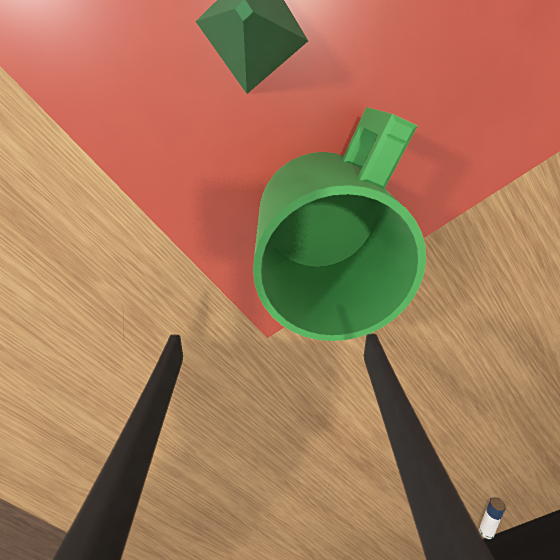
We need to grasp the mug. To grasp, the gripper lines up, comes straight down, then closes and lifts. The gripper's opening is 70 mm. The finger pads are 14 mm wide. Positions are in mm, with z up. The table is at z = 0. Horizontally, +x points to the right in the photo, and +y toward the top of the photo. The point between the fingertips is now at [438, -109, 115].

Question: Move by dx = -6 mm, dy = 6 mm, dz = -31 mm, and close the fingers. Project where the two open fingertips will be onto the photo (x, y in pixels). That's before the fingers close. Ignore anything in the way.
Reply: [182, 291] and [339, 291]

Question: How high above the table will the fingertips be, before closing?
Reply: 85 mm

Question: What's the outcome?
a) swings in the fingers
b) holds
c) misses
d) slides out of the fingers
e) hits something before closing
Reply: c

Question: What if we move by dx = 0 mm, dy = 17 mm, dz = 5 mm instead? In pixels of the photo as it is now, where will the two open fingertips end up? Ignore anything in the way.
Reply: [172, 316] and [373, 315]

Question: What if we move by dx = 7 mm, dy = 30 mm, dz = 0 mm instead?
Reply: [192, 276] and [395, 275]
